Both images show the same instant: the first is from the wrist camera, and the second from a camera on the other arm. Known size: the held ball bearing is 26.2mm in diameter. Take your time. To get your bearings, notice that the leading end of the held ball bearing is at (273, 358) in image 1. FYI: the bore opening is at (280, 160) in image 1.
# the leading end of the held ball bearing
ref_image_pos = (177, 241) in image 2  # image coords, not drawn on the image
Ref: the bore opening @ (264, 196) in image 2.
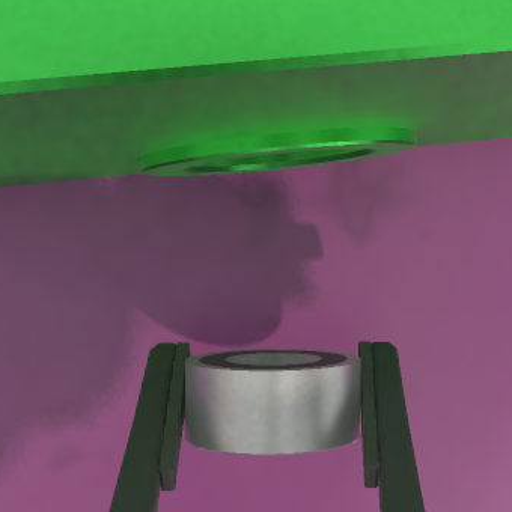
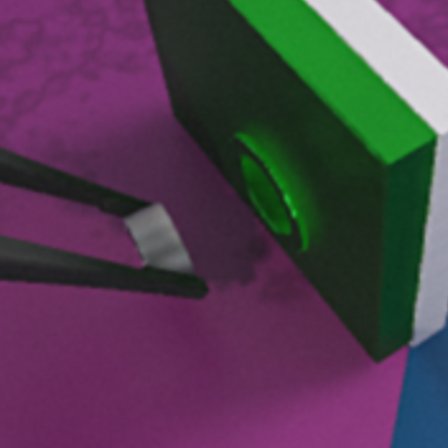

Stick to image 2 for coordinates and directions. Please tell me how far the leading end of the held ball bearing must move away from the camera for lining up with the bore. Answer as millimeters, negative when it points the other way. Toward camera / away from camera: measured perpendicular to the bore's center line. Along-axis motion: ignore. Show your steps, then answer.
Image 2: leading end at (177, 241), bore at (264, 196)
Image 1: leading end at (273, 358), bore at (280, 160)
Let g be the gap along the axis, d the offset away from image 2's camera, and s the offset downward in image 2
s ≈ -1.5 mm
In image 2 it looks 29.6 mm out along the axis: 0.97 g + 0.26 d = 29.6
In image 1 it looks -4.1 mm across the axis (right is positive): -0.58 d + 0.82 s = -4.1
Solving: g = 29.2 mm, d = 4.9 mm
Answer: -4.9
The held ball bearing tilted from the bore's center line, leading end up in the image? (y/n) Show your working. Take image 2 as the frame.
Leading end at (177, 241)
10 mm back along its center line: (147, 256)
If it were straight, that would be at (148, 258)
The difference has a component of 2.9 px up in the image
At about 3.35 px/mm, that's 2.9 / 3.35 = 0.9 mm
Its back end leans asin(0.9 / 10) = 5° that way, so its leading end points down in the image
Answer: No
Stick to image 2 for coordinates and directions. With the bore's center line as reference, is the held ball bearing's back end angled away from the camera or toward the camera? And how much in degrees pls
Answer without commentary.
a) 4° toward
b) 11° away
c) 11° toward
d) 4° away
d
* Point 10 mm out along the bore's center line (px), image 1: (287, 228)
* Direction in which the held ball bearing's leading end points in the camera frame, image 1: [0.00, -1.00, 0.03]
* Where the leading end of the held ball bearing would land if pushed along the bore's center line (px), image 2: (258, 194)
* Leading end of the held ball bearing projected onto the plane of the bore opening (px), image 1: (253, 165)
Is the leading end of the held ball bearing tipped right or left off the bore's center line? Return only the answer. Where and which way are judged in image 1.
Right
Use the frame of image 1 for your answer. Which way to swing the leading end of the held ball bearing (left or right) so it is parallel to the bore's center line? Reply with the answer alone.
Left
